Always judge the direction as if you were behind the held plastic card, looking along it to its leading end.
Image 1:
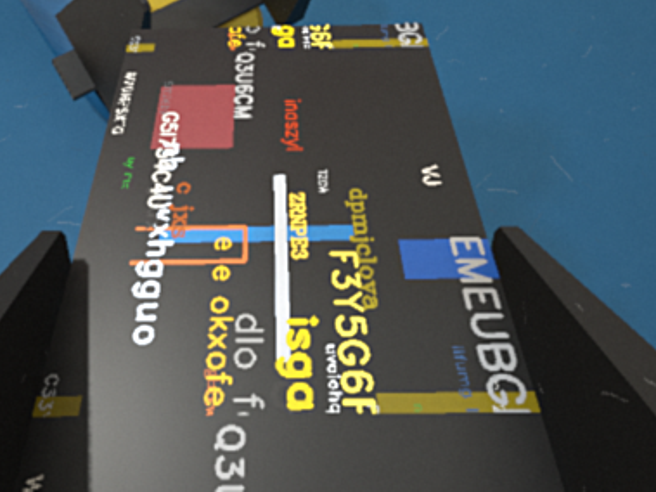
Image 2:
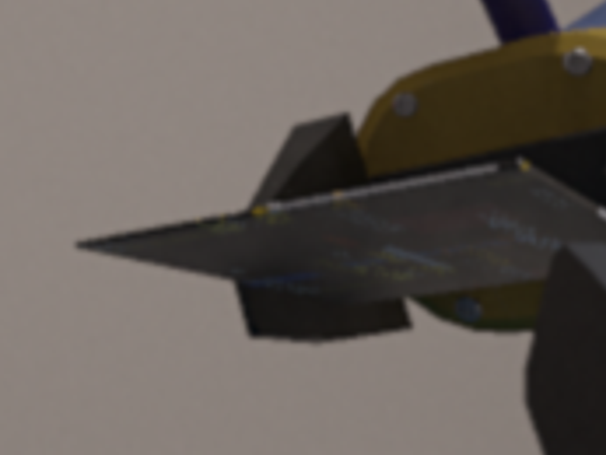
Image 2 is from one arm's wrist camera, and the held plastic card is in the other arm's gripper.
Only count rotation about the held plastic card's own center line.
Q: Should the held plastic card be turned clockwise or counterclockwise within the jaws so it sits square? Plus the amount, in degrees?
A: Clockwise, 1 degree
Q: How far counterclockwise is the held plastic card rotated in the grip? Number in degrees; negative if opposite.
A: 1
